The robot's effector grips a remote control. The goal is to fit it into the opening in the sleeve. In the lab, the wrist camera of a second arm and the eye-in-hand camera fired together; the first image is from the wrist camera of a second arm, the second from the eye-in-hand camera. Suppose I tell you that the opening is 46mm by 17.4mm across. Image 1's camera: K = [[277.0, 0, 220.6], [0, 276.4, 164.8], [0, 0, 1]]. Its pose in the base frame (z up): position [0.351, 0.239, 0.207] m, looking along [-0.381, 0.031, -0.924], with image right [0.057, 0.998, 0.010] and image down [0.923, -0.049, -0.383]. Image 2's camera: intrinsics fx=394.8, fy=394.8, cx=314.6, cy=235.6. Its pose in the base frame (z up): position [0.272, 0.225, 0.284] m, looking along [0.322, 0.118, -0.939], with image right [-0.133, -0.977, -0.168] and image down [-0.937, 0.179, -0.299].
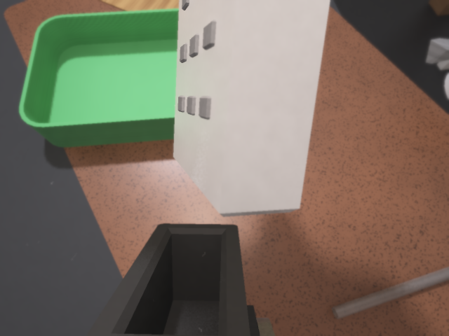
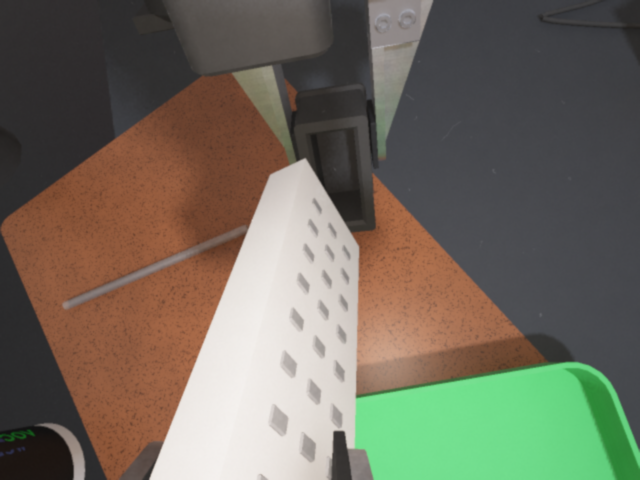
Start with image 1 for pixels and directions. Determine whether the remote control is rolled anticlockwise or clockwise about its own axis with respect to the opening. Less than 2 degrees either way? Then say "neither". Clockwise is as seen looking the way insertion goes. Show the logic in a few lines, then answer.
Across its tip, its midline runs from (193, 180) to (243, 179)
Matched to the opening, that would run from (193, 178) to (245, 182)
So it's rolled about 20° anticlockwise
Answer: anticlockwise
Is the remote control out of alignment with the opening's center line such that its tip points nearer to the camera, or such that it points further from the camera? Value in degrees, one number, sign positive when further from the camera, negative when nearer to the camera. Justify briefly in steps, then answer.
Tip at (219, 180)
30 mm back along its center line: (229, 45)
If it were straight, that would be at (220, 47)
The difference has a component of 2.5 px nearer to the camera
At about 1.26 px/mm, that's 2.5 / 1.26 = 2.0 mm
Its rear end leans asin(2.0 / 30) = 4° that way, so its tip points further from the camera
Answer: 4
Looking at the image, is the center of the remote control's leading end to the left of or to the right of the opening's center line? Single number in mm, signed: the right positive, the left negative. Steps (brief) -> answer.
Tip at (219, 180), opening at (187, 263)
Gap along the axis ≈ 23.5 mm
Pushed straight in, it lands at (218, 271)
Its miss has a component of 31.1 px to the right
Scale that way ≈ 3.89 px/mm
Offset = 31.1 / 3.89 = 8.0 mm
Answer: 8.0
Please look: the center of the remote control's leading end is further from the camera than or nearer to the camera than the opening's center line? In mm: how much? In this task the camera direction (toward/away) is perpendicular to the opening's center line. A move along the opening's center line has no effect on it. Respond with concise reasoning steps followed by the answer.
Image 1: tip at (219, 180), opening at (187, 263)
Image 2: tip at (317, 211), opening at (338, 182)
Let g be the gap along the axis, d the offset away from image 1's camera, and s the offset to the right in image 1
s ≈ 8.0 mm
In image 1 it looks 18.3 mm out along the axis: 0.88 g + 0.48 d - 0.03 s = 18.3
In image 2 it looks 10.4 mm out along the axis: 0.54 g + 0.83 d + 0.14 s = 10.4
Solving: g = 23.2 mm, d = -3.9 mm
Answer: nearer, 3.9 mm
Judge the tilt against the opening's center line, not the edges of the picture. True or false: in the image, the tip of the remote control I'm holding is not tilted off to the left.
False
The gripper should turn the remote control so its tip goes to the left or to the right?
So the tip goes to the right.
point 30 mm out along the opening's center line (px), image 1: (186, 151)
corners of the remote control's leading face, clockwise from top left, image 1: (177, 161), (217, 161), (289, 212), (223, 216)
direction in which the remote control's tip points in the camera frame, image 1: [-0.07, 0.97, 0.22]
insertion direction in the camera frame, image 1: [-0.01, 0.99, 0.16]
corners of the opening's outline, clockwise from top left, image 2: (309, 136), (353, 130), (363, 221), (326, 226)
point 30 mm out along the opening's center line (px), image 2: (340, 226)
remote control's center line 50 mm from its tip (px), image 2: (300, 309)
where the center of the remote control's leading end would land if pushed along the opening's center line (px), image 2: (318, 178)
